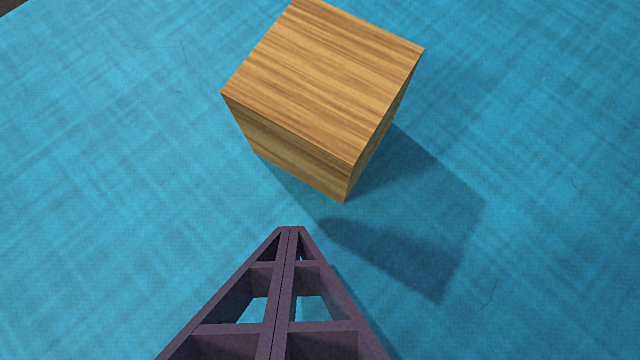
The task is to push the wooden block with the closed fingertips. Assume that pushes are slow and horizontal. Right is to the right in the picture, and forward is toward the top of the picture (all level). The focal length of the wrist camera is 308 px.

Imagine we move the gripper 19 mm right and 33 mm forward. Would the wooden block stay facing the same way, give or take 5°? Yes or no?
No
